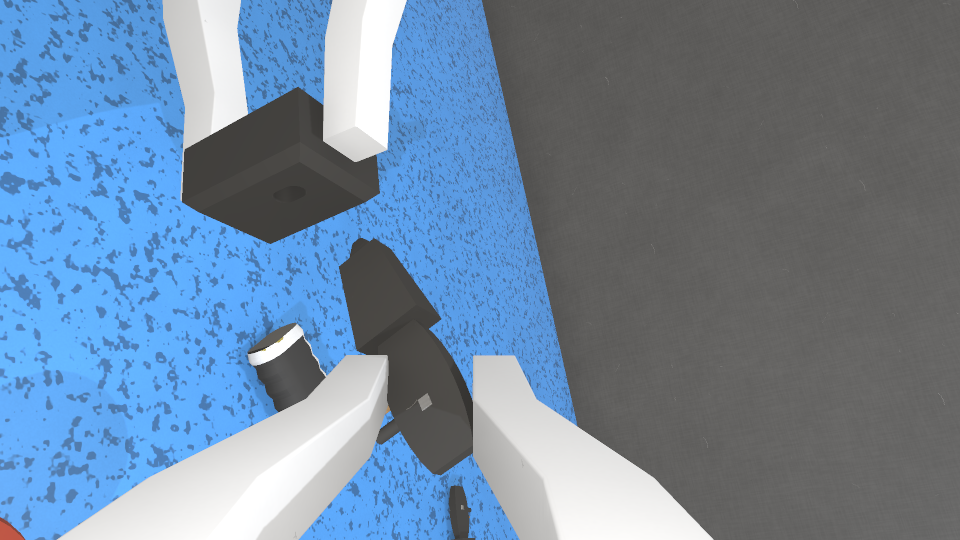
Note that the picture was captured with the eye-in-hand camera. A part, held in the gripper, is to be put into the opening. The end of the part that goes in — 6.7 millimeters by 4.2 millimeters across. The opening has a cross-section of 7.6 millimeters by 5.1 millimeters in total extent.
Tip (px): (358, 242)
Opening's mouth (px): (289, 194)
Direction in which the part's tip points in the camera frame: [-0.42, -0.72, 0.55]
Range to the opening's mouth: 15.3 cm
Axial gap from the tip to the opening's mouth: 3.4 mm
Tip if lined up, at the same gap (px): (289, 208)
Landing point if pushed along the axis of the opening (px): (357, 230)

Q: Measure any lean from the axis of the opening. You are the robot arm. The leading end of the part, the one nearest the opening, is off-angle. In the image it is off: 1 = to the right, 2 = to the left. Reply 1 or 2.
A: 2

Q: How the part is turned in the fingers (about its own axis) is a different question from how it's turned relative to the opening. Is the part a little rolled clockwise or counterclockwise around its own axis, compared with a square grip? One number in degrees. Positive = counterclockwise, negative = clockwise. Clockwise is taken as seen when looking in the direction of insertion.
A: 32

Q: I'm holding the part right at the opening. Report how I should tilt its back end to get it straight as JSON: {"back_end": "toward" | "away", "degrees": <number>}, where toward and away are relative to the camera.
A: {"back_end": "away", "degrees": 15}

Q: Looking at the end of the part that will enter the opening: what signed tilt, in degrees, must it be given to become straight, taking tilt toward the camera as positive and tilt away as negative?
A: 15°

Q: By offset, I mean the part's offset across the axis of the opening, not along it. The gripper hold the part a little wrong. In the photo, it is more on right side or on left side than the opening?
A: Right side

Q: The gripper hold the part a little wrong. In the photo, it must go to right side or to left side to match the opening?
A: Left side

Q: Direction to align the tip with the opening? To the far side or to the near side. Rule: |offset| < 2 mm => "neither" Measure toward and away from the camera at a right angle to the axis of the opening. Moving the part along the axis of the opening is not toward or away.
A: Near side

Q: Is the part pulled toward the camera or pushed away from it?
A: pushed
